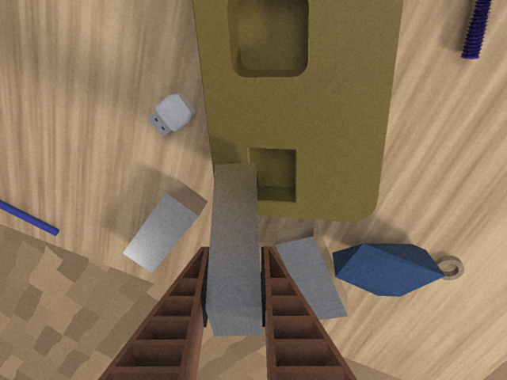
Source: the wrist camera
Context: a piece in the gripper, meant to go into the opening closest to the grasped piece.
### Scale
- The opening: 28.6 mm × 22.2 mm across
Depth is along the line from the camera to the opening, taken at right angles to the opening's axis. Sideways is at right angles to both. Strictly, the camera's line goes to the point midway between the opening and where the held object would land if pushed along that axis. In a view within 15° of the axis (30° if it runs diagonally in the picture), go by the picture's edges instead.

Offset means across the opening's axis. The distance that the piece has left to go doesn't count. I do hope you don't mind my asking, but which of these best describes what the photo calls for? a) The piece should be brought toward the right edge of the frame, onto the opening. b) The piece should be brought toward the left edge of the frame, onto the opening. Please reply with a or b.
a
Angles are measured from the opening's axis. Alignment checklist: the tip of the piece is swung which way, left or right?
left
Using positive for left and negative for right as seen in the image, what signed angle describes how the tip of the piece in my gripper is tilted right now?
19°
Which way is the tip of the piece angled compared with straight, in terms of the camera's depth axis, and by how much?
Toward the camera, 13°
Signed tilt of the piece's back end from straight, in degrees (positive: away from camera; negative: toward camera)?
+13°
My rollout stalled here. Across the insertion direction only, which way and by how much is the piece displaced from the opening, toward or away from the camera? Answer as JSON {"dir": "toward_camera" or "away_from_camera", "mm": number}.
{"dir": "away_from_camera", "mm": 7}
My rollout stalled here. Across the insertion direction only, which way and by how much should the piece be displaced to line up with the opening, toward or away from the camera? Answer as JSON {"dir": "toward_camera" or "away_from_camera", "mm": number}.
{"dir": "toward_camera", "mm": 7}
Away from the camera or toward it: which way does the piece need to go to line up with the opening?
toward
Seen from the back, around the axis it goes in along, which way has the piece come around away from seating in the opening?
Clockwise
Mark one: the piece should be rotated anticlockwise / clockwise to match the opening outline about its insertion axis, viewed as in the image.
anticlockwise
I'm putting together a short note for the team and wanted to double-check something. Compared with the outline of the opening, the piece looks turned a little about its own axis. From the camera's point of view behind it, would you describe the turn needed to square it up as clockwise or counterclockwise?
Counterclockwise
